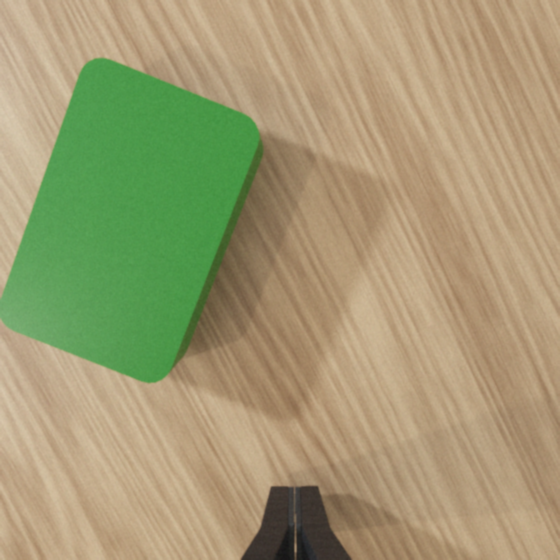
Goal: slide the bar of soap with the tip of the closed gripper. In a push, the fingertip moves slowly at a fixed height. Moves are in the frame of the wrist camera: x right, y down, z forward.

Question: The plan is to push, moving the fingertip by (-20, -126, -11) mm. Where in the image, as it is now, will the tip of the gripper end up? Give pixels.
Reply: (226, 96)

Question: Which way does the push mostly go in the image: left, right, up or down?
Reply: up

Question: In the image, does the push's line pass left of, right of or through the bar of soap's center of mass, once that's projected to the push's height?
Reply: Right of it

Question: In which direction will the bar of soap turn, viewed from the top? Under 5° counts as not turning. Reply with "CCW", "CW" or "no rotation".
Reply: CCW
